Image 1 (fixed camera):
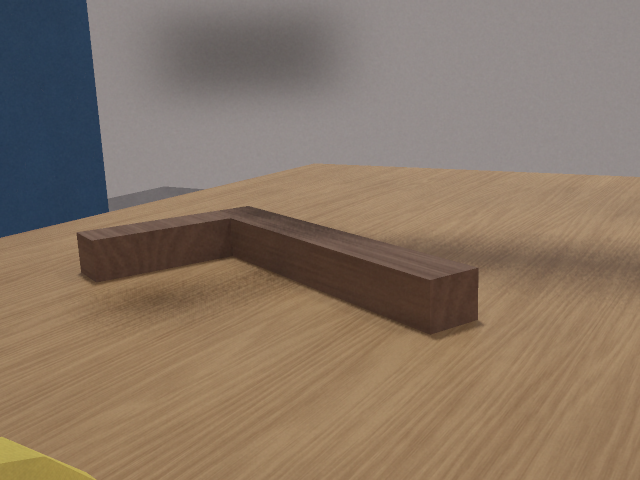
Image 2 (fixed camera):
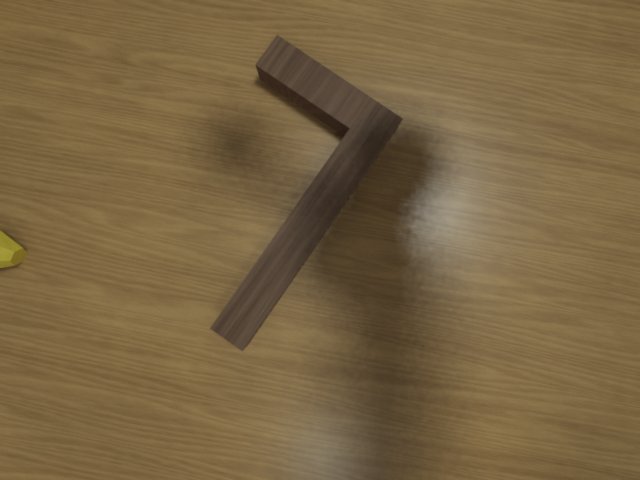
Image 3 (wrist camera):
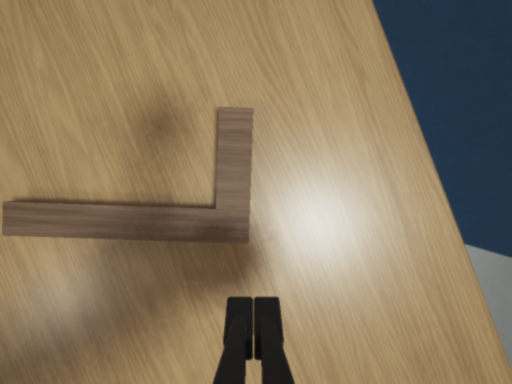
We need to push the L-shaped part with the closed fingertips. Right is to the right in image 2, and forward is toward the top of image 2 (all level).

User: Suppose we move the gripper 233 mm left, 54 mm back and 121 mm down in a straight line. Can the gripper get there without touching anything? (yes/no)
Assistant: yes
